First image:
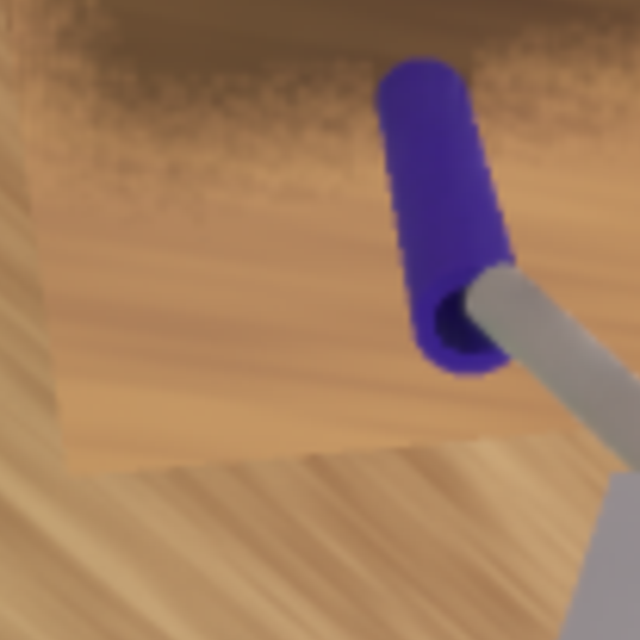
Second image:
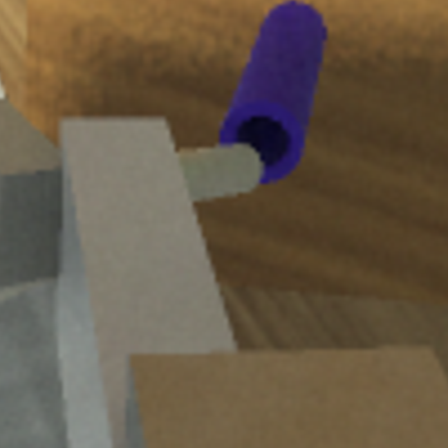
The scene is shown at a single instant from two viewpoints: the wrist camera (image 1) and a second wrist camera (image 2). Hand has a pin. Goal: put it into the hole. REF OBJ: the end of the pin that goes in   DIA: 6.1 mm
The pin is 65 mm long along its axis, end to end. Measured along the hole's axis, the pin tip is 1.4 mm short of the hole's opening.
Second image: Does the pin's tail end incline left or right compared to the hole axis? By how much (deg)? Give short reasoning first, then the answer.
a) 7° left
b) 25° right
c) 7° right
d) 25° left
Tip at (240, 168)
30 mm back along its center line: (113, 187)
If it were straight, that would be at (214, 246)
The difference has a component of 115.4 px left
At about 9.21 px/mm, that's 115.4 / 9.21 = 12.5 mm
Its tail end leans asin(12.5 / 30) = 25° that way, so its tip points right
So: d
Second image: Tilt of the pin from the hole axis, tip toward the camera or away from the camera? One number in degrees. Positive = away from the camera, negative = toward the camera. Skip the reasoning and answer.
4
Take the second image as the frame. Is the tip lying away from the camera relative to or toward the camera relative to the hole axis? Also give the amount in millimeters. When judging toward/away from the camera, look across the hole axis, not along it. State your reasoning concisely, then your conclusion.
The second image: tip at (240, 168), hole at (261, 142)
The first image: tip at (496, 294), hole at (471, 322)
Let g be the gap along the axis, d the offset away from the second image's camera, and s the offset to the right in the second image
s ≈ -1.5 mm
In the second image it looks 3.8 mm out along the axis: 0.28 g + 0.96 d + 0.01 s = 3.8
In the first image it looks -2.0 mm out along the axis: 0.4 g - 0.85 d - 0.34 s = -2.0
Solving: g = 1.3 mm, d = 3.6 mm
So: away, 3.6 mm
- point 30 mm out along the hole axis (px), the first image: (504, 471)
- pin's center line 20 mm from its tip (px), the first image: (614, 404)
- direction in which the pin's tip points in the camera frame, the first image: [-0.60, -0.46, 0.65]
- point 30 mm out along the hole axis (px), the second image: (238, 216)
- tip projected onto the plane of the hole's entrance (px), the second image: (241, 165)
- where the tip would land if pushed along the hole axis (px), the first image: (495, 288)
